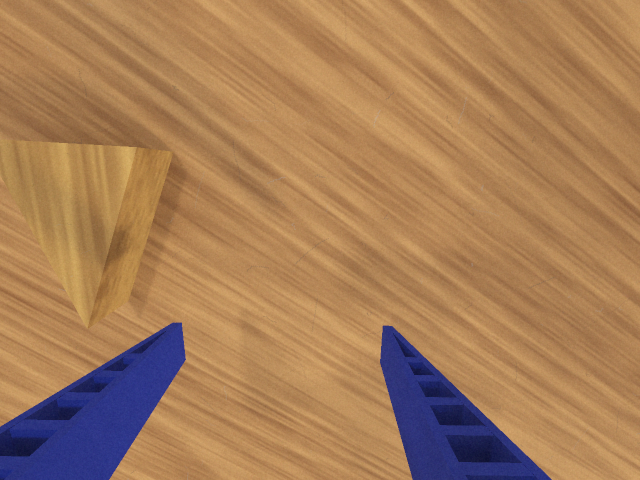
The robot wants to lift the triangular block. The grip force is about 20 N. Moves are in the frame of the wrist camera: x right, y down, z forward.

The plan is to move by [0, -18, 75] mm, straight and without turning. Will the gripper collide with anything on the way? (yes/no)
yes

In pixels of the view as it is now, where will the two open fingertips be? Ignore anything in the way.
[238, 272] and [356, 274]

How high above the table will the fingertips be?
-28 mm

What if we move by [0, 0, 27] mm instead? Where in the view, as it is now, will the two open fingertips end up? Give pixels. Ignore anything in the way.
[210, 321] and [369, 323]

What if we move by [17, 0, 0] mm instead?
[226, 341] and [423, 344]

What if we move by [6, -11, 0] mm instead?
[200, 313] and [397, 316]
